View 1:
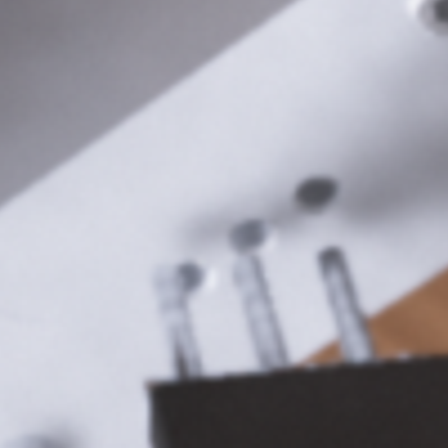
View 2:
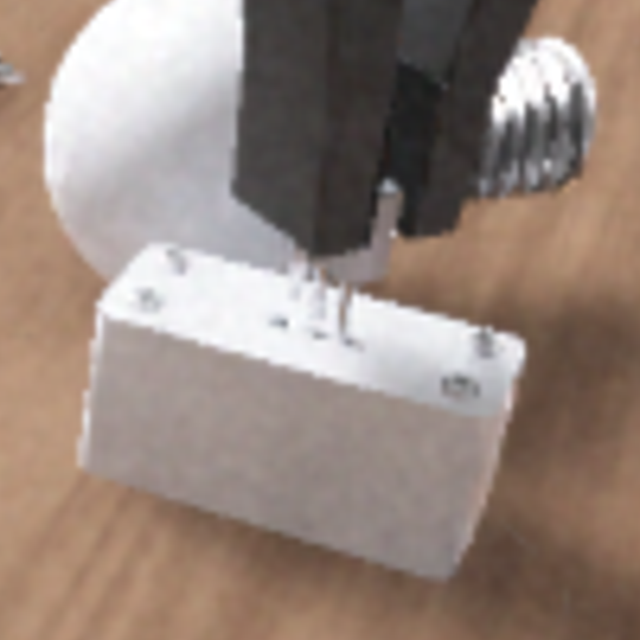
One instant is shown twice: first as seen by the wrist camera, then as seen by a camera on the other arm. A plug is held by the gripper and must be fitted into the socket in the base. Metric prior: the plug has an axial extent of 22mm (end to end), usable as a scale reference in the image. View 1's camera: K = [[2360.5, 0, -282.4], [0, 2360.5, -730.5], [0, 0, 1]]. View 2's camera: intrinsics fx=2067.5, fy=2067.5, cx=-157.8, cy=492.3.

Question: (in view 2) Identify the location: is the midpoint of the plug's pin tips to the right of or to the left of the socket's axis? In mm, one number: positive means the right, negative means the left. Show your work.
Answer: Tip at (315, 317), socket at (317, 332)
Gap along the axis ≈ 2.0 mm
Pushed straight in, it lands at (313, 329)
Its miss has a component of 4.3 px to the left
Scale that way ≈ 7.55 px/mm
Offset = 4.3 / 7.55 = 0.6 mm
=> -0.6
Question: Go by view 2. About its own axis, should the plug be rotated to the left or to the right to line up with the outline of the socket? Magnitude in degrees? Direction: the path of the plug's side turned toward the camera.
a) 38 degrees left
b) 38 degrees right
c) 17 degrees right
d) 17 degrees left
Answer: b
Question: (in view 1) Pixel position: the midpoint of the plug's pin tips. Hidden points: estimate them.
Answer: (247, 266)
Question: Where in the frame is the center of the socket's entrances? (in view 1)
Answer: (253, 238)
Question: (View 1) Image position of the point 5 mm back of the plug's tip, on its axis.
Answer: (266, 335)
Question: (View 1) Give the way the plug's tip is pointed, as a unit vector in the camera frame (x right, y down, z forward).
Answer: [-0.02, -0.43, 0.90]
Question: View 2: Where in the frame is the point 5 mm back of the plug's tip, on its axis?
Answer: (322, 284)
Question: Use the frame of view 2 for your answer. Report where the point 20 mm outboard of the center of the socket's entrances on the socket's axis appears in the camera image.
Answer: (344, 198)
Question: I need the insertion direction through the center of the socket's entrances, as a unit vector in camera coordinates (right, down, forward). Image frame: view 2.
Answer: [-0.04, 0.82, 0.57]
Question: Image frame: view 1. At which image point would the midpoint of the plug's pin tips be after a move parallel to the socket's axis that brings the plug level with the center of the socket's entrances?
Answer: (240, 240)
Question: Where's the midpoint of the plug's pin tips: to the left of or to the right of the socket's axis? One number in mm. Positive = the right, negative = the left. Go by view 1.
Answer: -0.8
